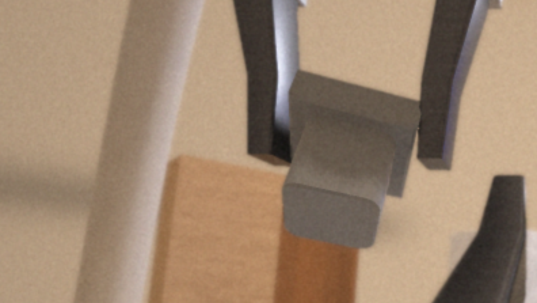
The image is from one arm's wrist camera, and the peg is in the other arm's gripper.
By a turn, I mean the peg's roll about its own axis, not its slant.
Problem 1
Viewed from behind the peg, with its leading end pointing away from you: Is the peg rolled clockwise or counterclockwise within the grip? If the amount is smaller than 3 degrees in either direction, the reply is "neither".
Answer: Counterclockwise
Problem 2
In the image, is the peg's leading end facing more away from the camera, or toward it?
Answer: Toward
